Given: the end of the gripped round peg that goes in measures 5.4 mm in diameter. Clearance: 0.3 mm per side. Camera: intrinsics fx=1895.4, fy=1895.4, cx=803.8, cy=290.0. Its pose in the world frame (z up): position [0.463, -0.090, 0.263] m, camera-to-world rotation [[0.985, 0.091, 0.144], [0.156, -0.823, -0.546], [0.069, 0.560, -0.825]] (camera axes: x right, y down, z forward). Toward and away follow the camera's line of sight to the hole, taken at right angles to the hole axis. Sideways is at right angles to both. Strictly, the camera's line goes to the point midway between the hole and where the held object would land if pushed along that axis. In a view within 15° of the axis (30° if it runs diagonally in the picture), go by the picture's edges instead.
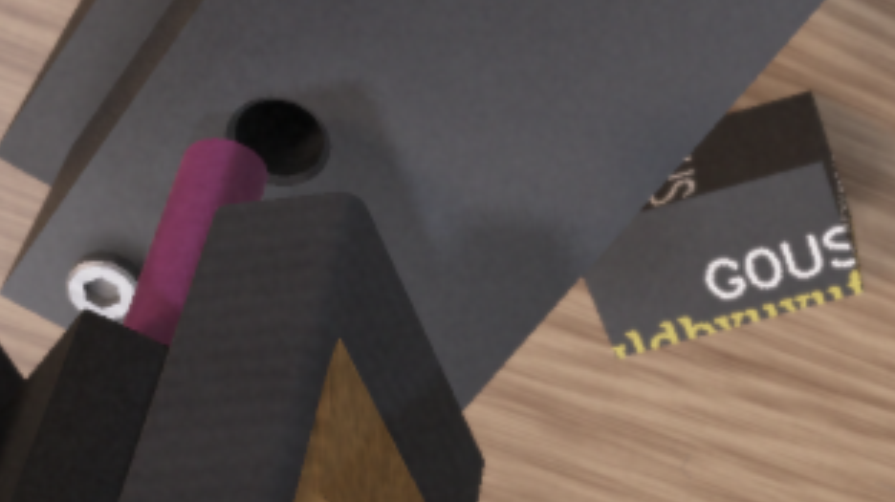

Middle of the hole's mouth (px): (278, 142)
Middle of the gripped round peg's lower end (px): (225, 169)
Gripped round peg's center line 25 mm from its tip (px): (121, 479)
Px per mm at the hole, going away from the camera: 12.6
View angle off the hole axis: 31°

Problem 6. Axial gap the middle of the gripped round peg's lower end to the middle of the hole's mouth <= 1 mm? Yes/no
No
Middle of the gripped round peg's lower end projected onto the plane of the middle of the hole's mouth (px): (245, 114)
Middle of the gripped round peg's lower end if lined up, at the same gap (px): (260, 198)

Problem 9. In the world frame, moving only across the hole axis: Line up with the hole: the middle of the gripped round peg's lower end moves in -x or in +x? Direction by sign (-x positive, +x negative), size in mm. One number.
-2.2

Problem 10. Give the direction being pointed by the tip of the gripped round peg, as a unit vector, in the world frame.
[0.05, 0.22, -0.97]

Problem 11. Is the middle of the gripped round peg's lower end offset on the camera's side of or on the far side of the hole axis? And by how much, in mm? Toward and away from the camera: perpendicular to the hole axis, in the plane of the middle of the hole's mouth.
Camera's side, 1.2 mm

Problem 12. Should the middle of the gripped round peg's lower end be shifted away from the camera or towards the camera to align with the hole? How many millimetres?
Away, 1.2 mm

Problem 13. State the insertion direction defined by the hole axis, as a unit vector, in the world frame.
[0.00, 0.00, -1.00]

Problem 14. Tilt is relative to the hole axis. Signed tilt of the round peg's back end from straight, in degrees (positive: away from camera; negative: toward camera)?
+13°
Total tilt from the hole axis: 13°
